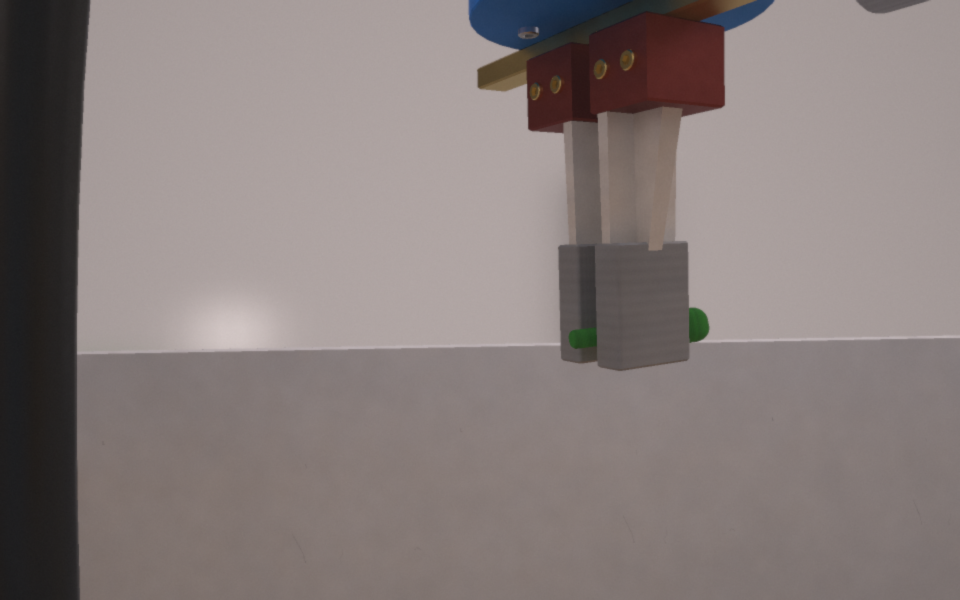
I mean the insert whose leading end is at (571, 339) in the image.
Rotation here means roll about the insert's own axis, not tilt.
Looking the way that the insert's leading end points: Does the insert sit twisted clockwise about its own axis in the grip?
yes
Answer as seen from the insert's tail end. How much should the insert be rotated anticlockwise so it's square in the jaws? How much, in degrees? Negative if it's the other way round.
13
